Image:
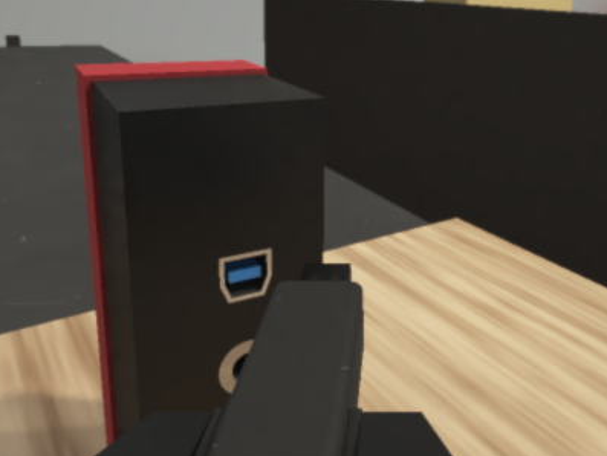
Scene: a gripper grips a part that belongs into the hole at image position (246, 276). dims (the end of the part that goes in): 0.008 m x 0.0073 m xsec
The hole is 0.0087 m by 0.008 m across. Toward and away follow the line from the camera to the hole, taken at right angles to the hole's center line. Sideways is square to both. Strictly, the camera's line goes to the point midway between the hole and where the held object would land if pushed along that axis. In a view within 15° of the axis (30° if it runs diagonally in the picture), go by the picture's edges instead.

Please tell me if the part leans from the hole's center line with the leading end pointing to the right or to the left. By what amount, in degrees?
right, 26°
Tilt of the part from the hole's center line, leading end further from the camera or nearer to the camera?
further
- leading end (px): [329, 281]
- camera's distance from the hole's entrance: 12.9 cm
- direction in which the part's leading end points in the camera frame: [0.00, -0.24, 0.97]
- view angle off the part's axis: 28°
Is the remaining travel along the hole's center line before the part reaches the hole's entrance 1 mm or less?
no
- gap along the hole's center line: 19.4 mm
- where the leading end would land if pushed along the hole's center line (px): [286, 242]
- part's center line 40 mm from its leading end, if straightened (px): [471, 413]
